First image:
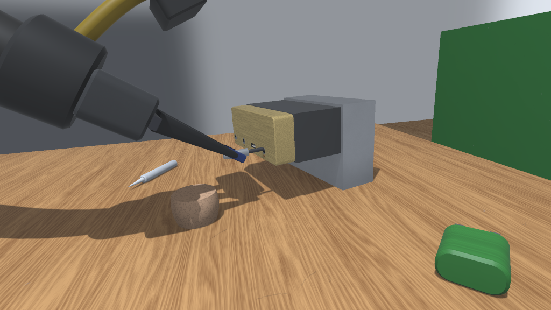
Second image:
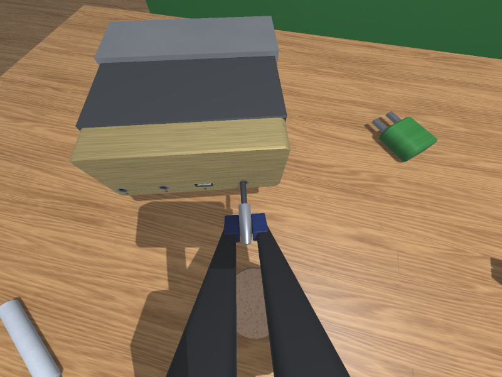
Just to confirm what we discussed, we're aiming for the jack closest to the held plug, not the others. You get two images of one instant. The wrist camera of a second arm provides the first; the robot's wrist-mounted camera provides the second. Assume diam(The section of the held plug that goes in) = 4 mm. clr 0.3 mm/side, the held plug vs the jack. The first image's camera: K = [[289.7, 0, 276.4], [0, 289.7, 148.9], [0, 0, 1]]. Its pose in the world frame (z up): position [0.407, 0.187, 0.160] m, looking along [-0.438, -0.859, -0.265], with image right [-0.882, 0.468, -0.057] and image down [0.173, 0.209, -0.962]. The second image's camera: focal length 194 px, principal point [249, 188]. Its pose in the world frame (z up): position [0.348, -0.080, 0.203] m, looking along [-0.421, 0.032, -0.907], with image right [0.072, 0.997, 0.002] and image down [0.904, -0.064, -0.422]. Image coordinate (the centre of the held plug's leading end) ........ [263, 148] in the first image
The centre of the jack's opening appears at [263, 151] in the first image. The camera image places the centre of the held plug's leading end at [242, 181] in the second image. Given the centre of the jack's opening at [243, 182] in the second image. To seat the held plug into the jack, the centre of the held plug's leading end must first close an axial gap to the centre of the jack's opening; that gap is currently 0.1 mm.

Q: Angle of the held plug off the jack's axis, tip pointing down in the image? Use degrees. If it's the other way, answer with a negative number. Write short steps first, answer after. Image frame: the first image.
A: Tip at [263, 148]
30 mm back along its center line: [236, 153]
If it were straight, that would be at [236, 153]
The difference has a component of 0.0 px down in the image
At about 1.0 px/mm, that's 0.0 / 1.0 = 0.0 mm
Its tail end leans asin(0.0 / 30) = 0° that way
Final answer: 0
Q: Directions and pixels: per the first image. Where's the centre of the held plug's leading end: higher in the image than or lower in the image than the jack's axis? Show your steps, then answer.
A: Tip at [263, 148], jack at [263, 151]
Gap along the axis ≈ 0.1 mm
Pushed straight in, it lands at [263, 148]
Its miss has a component of 2.3 px up in the image
Scale that way ≈ 0.95 px/mm
Offset = 2.3 / 0.95 = 2.4 mm
Final answer: higher
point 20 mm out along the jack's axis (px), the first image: [246, 154]
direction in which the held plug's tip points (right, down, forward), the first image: [0.88, -0.17, 0.44]
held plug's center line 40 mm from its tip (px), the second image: [246, 238]
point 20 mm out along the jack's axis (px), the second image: [245, 209]
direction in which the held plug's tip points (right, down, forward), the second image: [-0.07, -0.90, 0.42]
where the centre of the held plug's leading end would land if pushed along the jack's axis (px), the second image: [242, 181]
